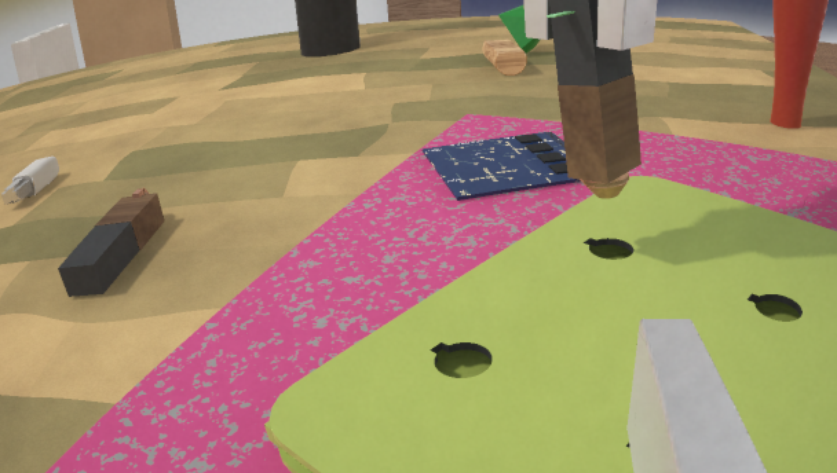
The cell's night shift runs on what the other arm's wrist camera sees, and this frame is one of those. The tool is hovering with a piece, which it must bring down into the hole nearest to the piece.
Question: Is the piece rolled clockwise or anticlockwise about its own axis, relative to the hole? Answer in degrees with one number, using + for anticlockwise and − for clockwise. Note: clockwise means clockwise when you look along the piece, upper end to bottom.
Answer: -3

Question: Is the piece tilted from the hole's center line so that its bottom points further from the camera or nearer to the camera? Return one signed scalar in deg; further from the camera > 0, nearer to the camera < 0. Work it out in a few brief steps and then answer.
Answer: If it were straight, the piece would be seen about 67° from end-on
It's seen about 70° from end-on
Its upper end leans 70 - 67 = 3° further from the camera, so its bottom points nearer to the camera
Answer: -3

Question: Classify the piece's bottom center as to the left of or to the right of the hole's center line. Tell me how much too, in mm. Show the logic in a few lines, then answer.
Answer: Bottom at (607, 194), hole at (611, 248)
Gap along the axis ≈ 20.1 mm
Pushed straight in, it lands at (604, 254)
Its miss has a component of 6.7 px to the left
Scale that way ≈ 3.23 px/mm
Offset = 6.7 / 3.23 = 2.1 mm
Answer: left, 2.1 mm

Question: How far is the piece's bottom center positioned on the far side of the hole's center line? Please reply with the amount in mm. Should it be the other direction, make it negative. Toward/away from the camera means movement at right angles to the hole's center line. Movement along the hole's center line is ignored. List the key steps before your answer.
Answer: Bottom at (607, 194), hole at (611, 248)
Gap along the axis ≈ 20.1 mm
Pushed straight in, it lands at (604, 254)
Its miss has a component of 6.5 px nearer to the camera
Scale that way ≈ 1.53 px/mm
Offset = 6.5 / 1.53 = 4.2 mm
Answer: -4.2

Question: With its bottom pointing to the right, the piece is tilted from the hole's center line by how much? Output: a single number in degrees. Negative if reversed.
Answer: 7

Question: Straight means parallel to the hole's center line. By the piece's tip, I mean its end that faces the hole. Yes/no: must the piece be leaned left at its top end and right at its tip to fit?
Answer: no
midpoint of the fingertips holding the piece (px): (589, 38)
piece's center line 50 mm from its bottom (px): (590, 23)
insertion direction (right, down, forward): [0.03, 0.82, 0.58]
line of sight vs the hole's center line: 62°
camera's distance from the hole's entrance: 20.9 cm
